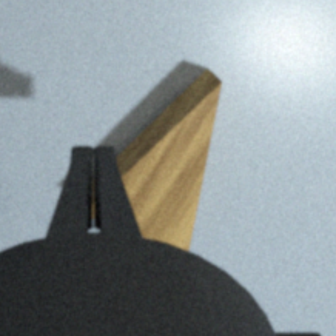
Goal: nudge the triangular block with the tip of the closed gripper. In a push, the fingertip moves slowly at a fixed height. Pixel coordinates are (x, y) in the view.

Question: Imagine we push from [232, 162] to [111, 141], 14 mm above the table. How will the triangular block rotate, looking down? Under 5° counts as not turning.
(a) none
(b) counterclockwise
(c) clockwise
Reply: b
